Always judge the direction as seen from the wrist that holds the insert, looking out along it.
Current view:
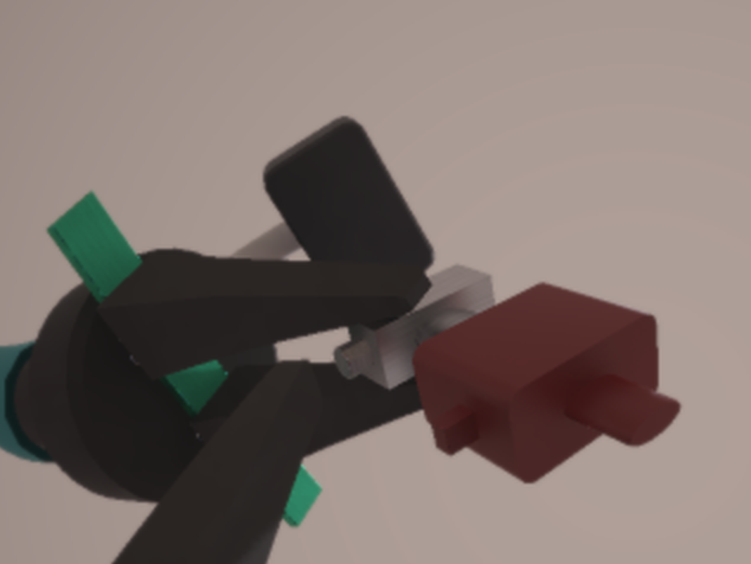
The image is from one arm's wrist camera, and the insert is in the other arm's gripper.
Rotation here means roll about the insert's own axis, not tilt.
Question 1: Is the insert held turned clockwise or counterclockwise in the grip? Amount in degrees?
counterclockwise, 17°
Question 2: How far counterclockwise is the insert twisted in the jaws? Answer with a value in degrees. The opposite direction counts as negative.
17
